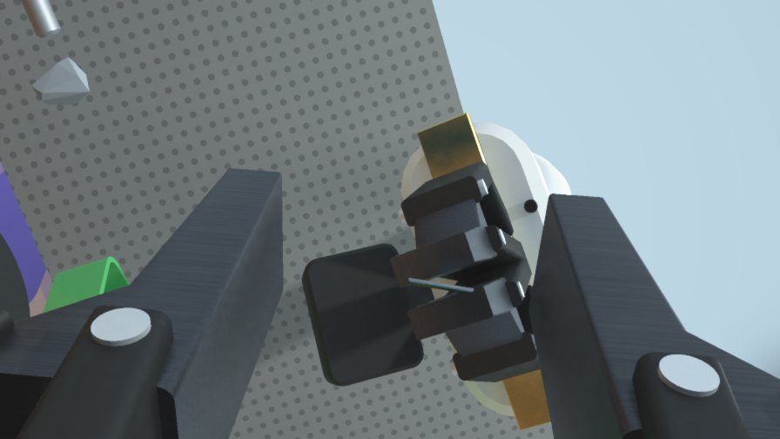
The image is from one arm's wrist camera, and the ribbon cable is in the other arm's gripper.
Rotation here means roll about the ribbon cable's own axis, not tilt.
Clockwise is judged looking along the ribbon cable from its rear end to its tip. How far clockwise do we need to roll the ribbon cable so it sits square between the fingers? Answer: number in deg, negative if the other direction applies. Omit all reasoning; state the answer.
28
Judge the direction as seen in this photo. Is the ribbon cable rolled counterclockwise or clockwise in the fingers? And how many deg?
28° clockwise
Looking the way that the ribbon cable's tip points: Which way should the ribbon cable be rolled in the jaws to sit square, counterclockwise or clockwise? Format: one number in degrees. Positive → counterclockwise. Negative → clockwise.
-28
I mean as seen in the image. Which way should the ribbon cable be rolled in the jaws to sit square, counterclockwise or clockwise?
counterclockwise
